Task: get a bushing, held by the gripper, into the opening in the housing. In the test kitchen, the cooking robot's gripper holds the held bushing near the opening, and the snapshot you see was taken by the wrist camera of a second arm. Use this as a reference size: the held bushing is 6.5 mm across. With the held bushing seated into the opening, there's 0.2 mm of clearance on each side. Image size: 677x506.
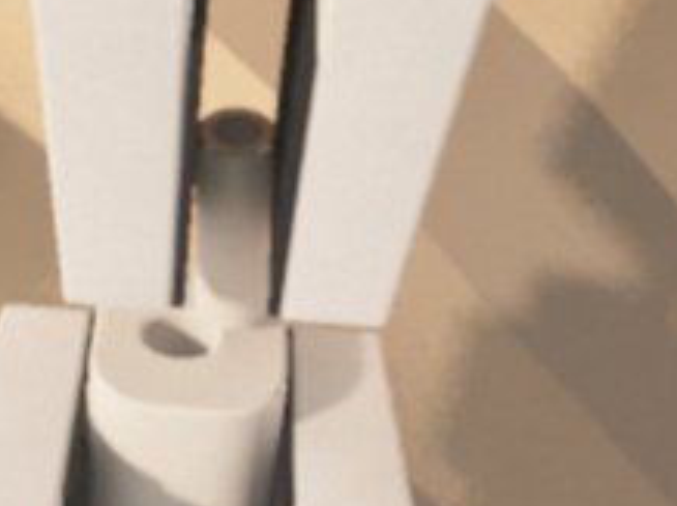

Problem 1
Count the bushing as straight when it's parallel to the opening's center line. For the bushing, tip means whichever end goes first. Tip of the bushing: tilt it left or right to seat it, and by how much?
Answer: Left by 3°
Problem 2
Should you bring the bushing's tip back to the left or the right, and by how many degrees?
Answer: The left, 3°
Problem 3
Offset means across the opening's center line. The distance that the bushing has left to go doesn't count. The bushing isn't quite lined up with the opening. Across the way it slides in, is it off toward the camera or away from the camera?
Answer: away
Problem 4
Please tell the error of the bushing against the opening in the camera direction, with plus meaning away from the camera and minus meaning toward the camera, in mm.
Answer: +2.5 mm
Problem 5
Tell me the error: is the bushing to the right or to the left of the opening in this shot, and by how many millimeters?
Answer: To the right, 4.4 millimeters
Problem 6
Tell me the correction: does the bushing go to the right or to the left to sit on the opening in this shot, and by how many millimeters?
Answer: To the left, 4.4 millimeters
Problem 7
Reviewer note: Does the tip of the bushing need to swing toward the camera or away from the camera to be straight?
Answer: The tip needs to swing 10° toward the camera.
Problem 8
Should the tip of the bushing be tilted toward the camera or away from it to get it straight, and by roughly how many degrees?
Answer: Toward the camera, 10°
